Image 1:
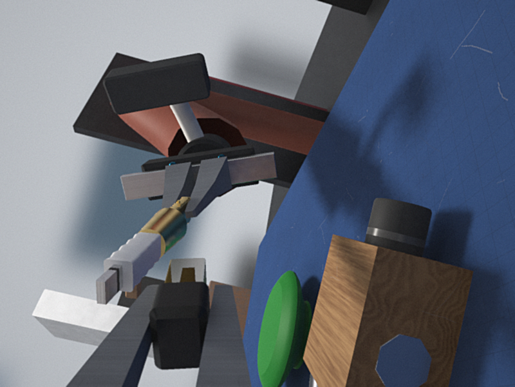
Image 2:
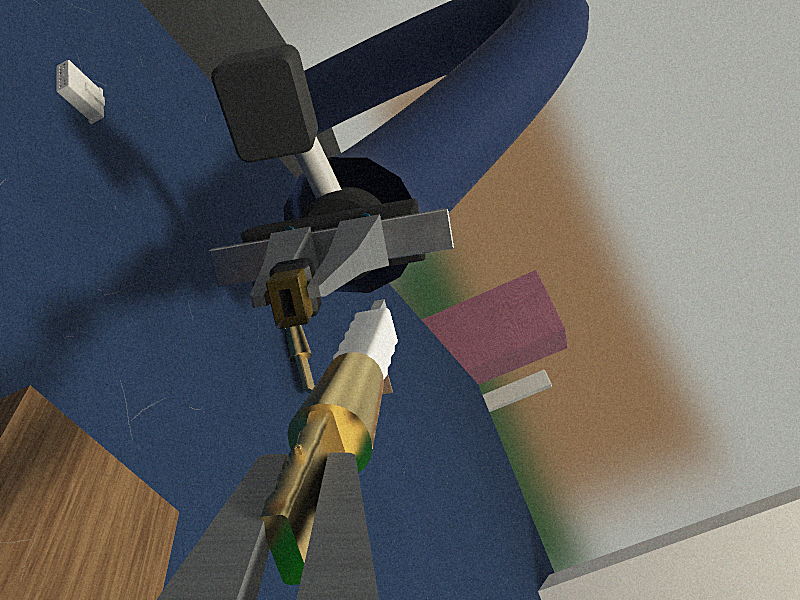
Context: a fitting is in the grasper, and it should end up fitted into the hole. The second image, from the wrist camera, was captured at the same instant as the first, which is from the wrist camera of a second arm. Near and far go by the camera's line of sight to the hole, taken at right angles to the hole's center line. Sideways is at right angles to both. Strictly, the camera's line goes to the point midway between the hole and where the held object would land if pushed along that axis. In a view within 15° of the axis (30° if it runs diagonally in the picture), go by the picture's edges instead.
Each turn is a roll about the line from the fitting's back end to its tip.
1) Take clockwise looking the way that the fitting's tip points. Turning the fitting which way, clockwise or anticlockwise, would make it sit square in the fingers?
Clockwise
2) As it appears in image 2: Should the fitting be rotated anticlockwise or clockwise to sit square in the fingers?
Clockwise
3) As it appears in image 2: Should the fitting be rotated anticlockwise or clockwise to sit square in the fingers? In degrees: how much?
Clockwise, 12°
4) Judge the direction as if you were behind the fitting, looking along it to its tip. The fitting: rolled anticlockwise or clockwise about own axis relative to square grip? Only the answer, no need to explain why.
Anticlockwise
